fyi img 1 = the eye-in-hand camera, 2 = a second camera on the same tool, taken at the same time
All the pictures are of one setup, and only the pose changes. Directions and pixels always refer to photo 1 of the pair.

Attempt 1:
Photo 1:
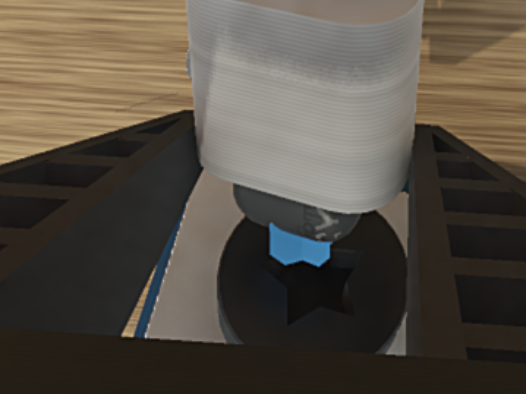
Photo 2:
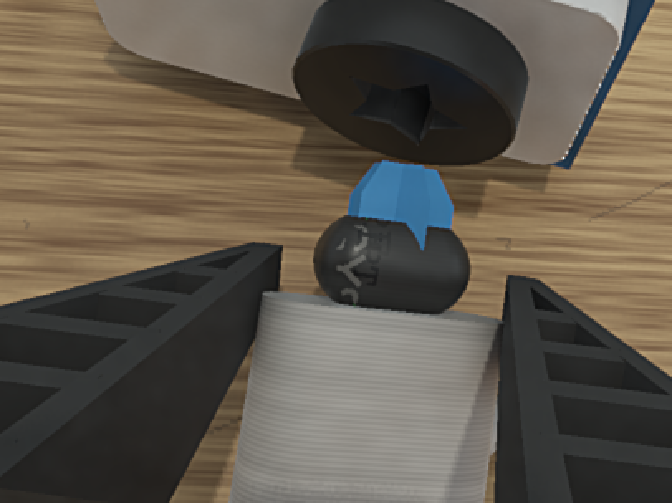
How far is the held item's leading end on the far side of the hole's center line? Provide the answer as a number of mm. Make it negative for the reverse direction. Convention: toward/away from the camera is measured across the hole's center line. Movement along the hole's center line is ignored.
1
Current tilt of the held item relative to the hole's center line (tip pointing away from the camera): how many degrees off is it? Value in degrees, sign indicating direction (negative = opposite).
-20
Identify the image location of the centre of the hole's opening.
(315, 274)
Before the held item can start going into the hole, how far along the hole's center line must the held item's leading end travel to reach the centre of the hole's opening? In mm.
7 mm

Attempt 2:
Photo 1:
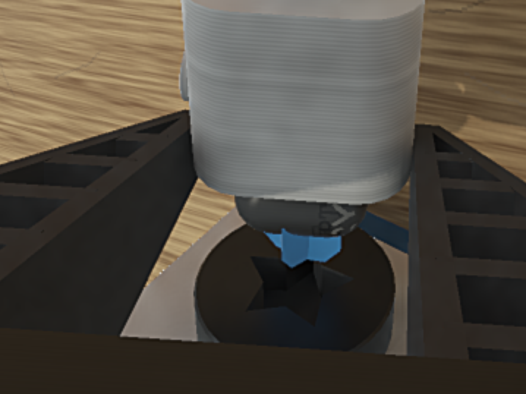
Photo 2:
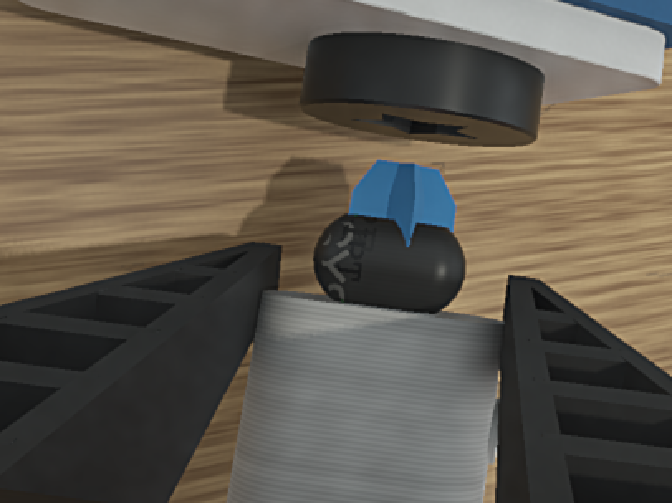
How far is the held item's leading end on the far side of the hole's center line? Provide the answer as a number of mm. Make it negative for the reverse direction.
2
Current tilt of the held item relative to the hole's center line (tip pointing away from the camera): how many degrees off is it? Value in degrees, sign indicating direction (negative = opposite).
1
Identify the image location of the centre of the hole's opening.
(295, 280)
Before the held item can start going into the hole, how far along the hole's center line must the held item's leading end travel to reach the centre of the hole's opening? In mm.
5 mm

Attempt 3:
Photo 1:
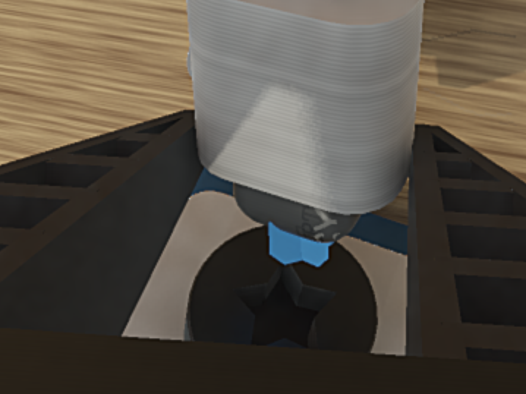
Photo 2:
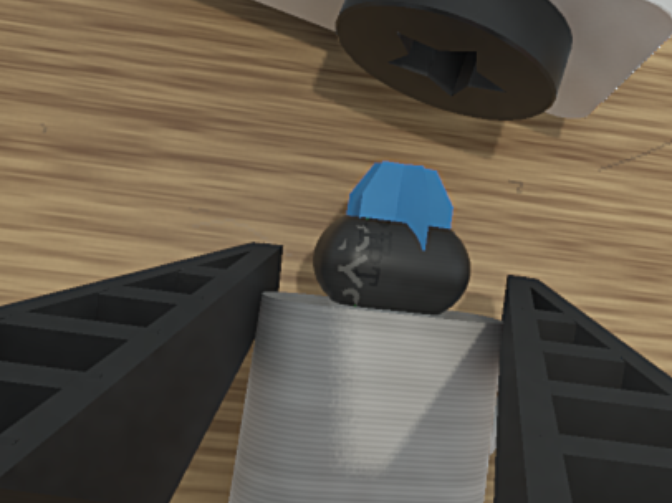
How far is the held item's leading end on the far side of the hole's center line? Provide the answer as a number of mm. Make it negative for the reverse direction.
3
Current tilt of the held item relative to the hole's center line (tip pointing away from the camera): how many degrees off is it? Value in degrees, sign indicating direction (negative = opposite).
-12
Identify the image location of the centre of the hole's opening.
(285, 307)
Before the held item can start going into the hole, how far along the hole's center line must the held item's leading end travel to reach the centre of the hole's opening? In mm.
13 mm

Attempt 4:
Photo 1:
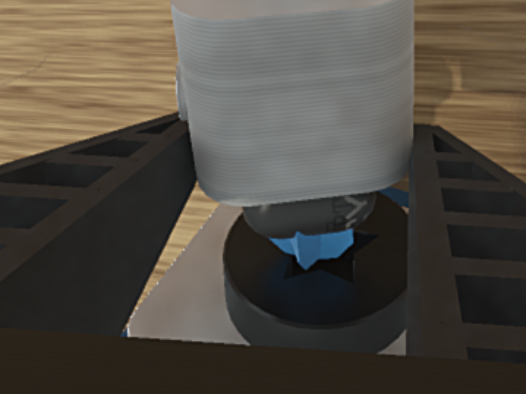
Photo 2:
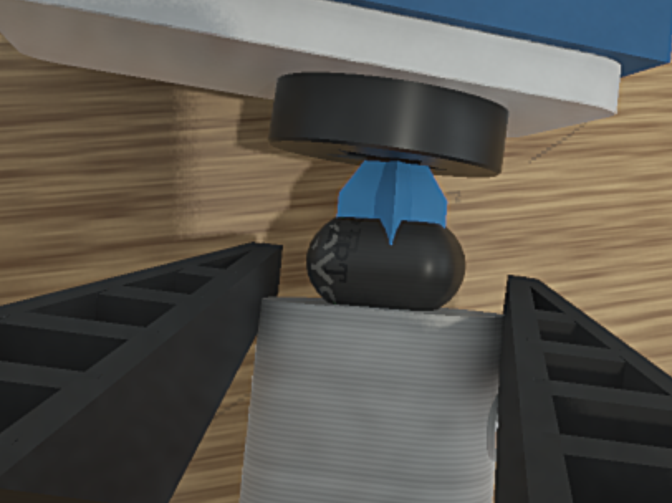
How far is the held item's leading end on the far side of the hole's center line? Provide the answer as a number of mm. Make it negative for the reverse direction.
-1
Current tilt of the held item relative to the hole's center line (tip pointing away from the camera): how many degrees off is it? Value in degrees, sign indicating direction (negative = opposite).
0
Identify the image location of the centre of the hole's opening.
(323, 244)
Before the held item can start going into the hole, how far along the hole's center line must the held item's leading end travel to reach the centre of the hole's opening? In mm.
0 mm

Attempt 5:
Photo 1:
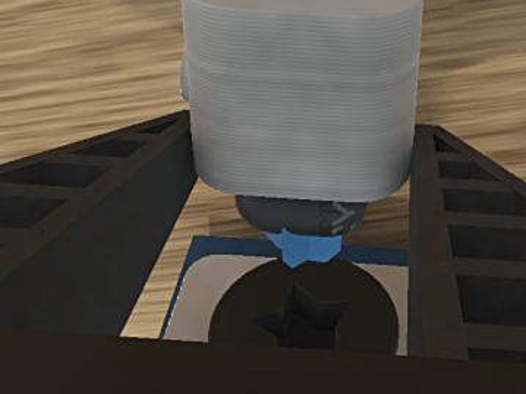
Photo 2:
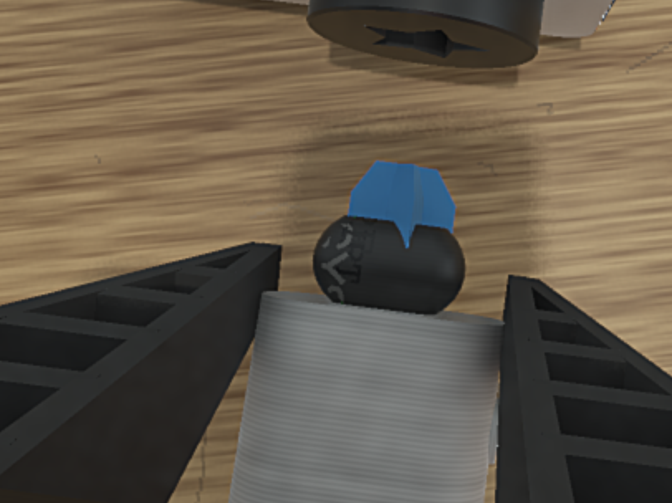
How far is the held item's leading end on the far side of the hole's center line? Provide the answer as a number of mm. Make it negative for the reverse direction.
0
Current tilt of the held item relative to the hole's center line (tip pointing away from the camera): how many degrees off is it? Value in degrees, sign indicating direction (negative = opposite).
0
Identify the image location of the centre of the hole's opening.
(304, 323)
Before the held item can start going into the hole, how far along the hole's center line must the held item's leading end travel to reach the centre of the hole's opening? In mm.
16 mm
